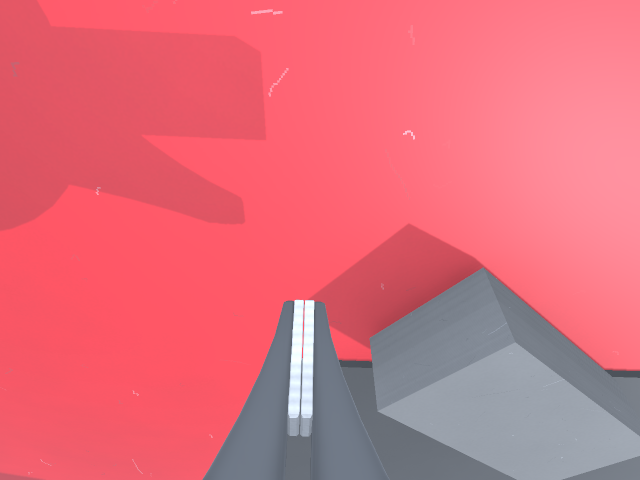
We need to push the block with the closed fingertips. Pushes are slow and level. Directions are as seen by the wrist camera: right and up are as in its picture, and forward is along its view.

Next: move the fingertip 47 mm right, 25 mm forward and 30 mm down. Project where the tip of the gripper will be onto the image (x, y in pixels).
[467, 397]

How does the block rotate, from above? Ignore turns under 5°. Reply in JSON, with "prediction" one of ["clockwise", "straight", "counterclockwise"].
{"prediction": "straight"}
